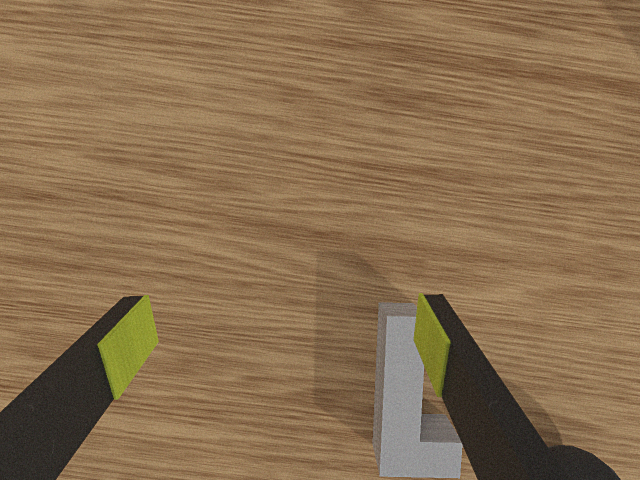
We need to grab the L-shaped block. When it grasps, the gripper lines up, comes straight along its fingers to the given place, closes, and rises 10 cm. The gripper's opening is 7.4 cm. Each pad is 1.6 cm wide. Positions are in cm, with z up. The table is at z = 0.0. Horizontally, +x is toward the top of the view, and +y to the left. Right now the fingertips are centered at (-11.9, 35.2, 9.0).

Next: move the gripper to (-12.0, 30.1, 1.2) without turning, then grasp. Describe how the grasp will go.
The fingers miss it, and close on air.

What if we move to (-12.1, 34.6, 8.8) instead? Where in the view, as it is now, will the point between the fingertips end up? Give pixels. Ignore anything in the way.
(304, 321)
